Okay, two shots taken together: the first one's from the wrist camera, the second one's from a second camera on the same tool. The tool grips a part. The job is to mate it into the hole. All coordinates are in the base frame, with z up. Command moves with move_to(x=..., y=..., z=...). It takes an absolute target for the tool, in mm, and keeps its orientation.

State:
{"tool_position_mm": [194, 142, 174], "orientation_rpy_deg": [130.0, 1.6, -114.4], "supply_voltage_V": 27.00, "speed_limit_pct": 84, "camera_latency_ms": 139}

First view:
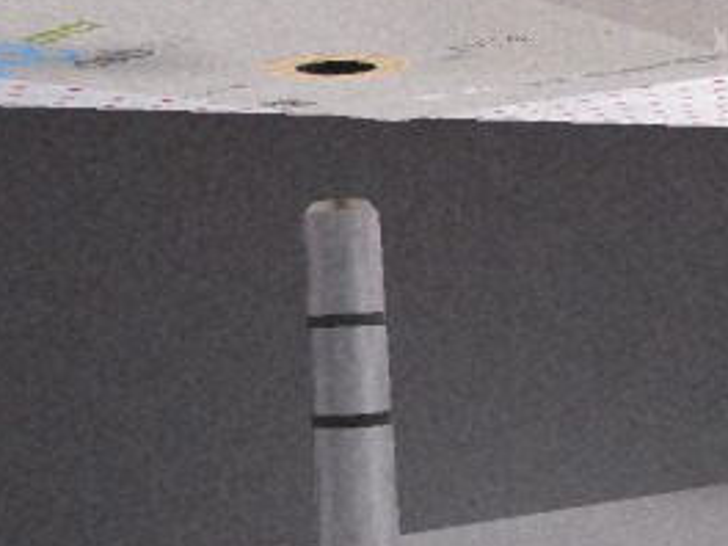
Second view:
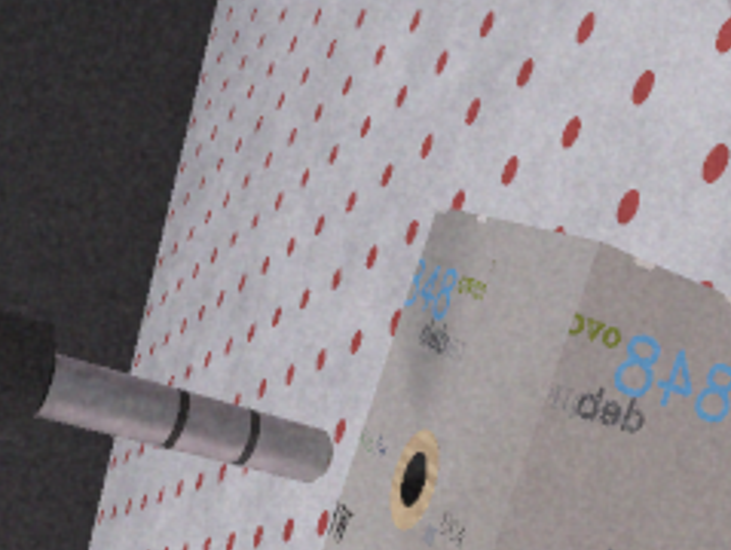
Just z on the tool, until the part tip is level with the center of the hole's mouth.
move_to(x=194, y=142, z=163)

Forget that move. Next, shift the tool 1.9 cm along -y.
move_to(x=194, y=123, z=174)
